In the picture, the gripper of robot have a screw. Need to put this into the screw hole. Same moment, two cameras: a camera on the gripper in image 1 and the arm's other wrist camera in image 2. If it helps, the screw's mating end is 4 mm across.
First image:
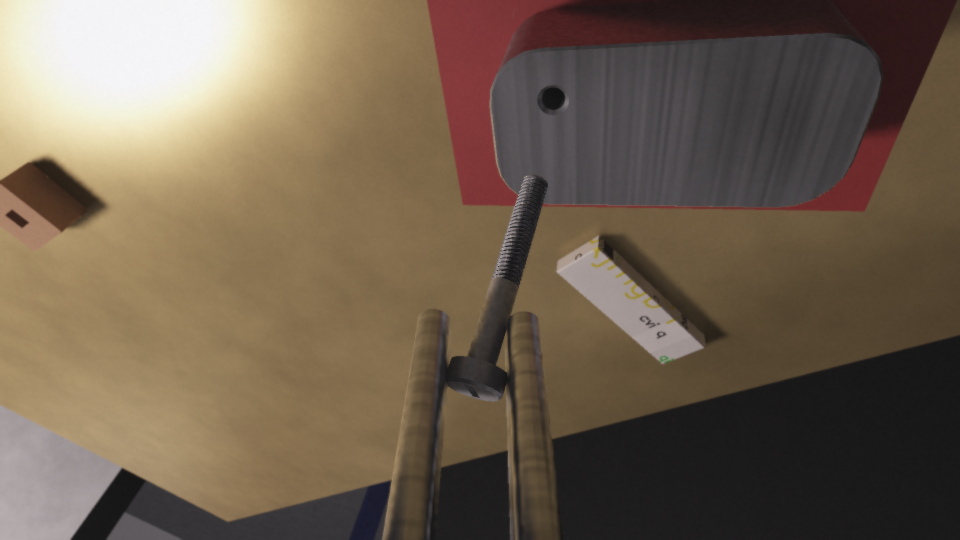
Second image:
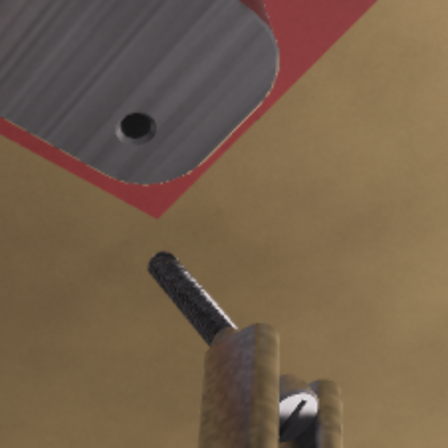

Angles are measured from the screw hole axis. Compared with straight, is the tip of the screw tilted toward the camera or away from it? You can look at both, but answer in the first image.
The tip is tilted 20° toward the camera.
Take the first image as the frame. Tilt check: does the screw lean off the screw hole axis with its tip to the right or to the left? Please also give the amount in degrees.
Right, 4 degrees
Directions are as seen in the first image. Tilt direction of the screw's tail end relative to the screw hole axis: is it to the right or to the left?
Left
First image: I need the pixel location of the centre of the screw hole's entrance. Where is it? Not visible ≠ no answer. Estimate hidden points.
(553, 100)
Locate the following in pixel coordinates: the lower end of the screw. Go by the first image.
(535, 182)
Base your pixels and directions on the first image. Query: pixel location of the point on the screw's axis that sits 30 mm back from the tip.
(478, 370)
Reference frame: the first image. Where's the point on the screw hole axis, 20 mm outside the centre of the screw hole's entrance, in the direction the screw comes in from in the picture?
(540, 156)
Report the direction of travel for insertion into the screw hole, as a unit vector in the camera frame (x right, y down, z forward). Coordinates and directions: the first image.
[0.20, -0.67, 0.71]
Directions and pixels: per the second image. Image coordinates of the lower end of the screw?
(160, 263)
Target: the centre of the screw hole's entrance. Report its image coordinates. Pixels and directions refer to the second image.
(136, 129)
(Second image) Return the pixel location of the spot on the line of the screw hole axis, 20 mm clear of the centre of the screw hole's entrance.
(153, 223)
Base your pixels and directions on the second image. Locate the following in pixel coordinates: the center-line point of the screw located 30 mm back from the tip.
(278, 403)
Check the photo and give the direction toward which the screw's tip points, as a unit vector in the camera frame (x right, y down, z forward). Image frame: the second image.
[-0.51, -0.61, 0.61]
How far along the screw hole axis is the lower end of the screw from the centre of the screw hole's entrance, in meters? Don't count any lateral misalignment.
0.028 m
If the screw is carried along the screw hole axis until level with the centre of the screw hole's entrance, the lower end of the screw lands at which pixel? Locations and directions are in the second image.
(135, 128)
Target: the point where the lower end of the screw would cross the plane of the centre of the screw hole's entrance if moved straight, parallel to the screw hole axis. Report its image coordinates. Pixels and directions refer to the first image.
(553, 100)
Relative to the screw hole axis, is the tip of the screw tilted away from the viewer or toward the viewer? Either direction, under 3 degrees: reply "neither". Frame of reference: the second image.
Away
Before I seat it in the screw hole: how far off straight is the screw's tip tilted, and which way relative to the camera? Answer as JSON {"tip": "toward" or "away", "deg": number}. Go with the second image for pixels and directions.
{"tip": "away", "deg": 7}
